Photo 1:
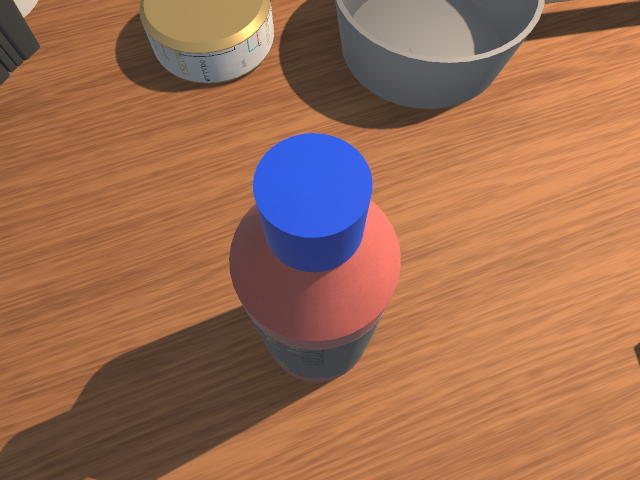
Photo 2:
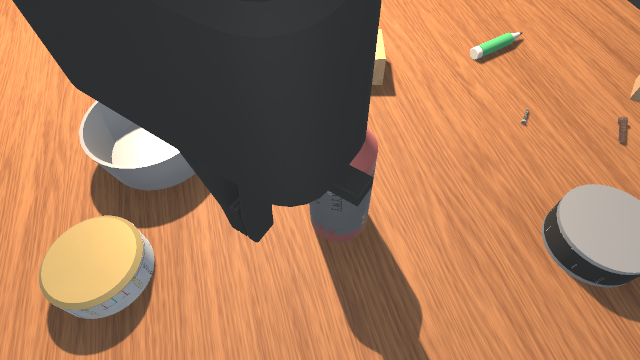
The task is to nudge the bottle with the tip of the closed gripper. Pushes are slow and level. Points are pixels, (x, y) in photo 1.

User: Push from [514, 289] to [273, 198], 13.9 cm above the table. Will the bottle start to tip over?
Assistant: Yes.
